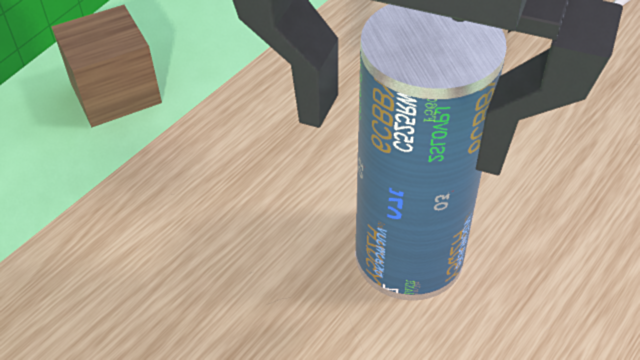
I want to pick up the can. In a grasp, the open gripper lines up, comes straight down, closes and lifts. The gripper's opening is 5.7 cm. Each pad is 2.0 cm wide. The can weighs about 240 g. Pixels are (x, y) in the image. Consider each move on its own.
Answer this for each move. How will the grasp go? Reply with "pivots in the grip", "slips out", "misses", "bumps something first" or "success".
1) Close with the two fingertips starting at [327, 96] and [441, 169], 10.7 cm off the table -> slips out
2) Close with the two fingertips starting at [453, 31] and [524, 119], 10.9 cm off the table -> slips out
